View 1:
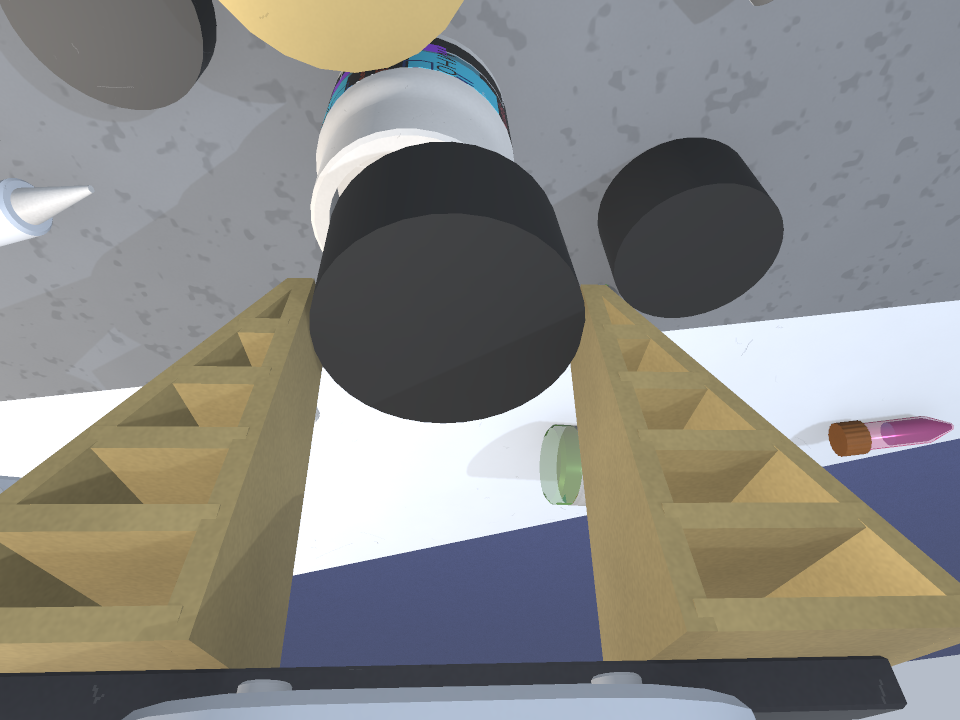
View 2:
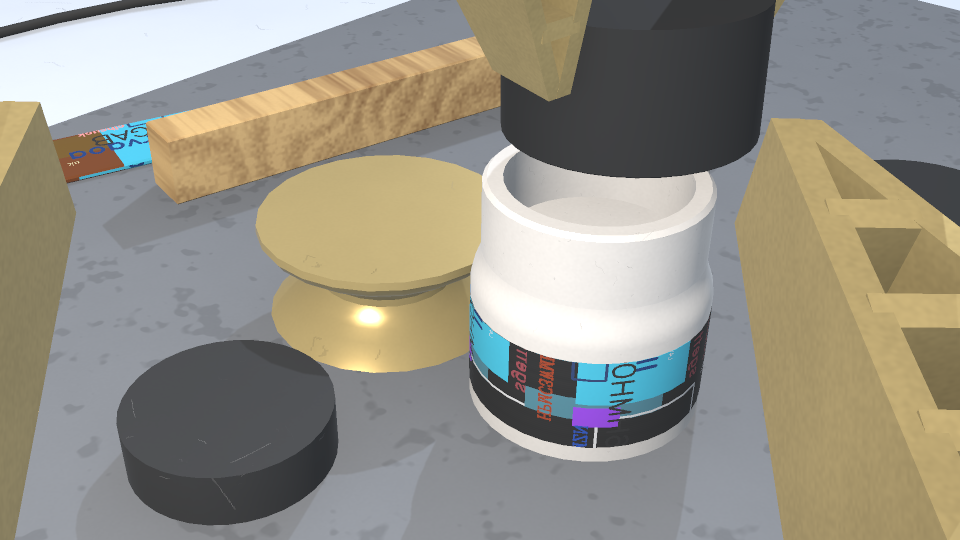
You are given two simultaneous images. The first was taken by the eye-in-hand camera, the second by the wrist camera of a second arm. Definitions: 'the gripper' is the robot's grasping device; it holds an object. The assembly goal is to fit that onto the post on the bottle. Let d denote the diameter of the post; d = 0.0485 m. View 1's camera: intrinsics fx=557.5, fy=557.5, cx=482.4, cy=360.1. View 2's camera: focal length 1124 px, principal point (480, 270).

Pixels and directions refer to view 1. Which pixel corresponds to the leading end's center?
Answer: (445, 254)
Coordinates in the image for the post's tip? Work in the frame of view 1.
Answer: (414, 229)
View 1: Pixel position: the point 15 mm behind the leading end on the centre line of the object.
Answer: (447, 294)
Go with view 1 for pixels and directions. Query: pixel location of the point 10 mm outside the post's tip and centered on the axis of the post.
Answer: (412, 254)
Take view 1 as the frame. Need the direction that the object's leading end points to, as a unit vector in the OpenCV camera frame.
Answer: [-0.08, -0.69, 0.72]
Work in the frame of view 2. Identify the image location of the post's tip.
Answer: (599, 177)
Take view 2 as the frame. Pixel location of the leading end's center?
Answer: (628, 125)
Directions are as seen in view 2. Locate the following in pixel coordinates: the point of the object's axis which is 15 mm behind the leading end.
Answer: (632, 55)
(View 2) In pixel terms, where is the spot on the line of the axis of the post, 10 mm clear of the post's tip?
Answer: (602, 133)
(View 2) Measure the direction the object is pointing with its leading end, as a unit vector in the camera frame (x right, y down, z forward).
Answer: [0.01, 0.87, 0.49]
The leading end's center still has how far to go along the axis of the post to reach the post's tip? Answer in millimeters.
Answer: 9.7 mm
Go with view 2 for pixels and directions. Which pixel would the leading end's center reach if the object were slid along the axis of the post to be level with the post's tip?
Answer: (624, 167)
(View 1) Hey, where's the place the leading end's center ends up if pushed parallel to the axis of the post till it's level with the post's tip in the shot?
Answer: (445, 230)
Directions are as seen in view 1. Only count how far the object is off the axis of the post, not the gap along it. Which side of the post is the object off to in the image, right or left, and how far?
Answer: Right, 7.4 mm
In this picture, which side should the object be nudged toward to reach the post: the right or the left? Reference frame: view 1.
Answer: It should be nudged toward the left.
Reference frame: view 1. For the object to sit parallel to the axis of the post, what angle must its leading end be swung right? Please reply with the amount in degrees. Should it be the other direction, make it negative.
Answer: 1
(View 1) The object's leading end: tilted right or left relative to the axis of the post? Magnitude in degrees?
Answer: 1° left
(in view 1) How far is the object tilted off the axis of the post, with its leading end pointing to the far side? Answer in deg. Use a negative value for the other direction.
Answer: 4
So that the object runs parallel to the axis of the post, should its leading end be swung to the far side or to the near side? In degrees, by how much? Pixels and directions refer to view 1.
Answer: 4° to the near side
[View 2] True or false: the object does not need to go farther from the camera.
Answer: True
